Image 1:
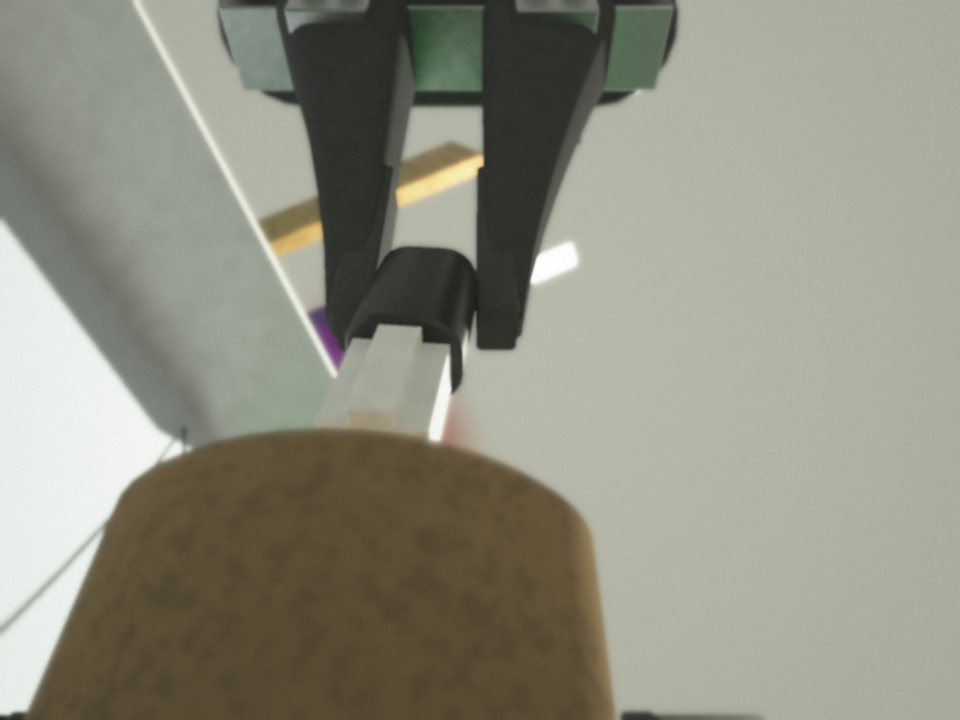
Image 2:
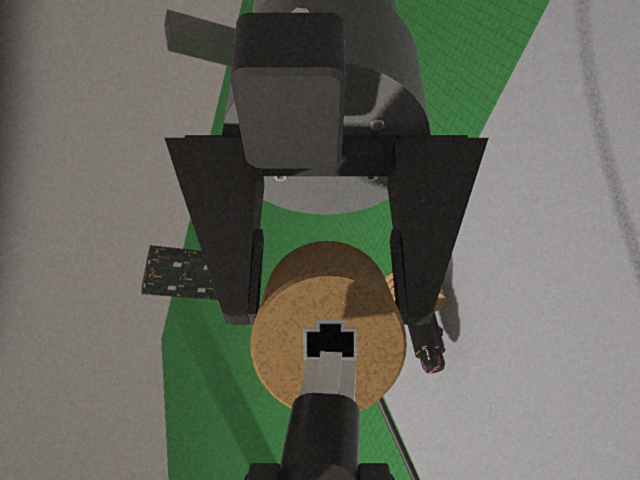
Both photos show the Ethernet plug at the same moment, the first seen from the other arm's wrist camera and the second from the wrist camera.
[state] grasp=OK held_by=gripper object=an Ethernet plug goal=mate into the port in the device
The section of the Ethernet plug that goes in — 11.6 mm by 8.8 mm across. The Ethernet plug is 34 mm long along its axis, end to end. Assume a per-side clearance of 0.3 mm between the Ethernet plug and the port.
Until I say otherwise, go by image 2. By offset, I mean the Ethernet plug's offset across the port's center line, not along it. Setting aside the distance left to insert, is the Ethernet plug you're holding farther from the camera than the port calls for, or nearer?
Farther
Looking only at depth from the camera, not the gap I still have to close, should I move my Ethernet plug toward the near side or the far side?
Toward the near side.
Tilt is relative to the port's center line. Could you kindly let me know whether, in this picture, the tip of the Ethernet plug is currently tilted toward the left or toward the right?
The tip is tilted toward the right.
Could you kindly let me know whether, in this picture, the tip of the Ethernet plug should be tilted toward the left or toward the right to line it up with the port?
The tip should be tilted toward the left.
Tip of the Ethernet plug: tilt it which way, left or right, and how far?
6° to the left
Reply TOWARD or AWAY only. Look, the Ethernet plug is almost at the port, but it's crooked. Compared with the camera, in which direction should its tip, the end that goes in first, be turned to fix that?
AWAY
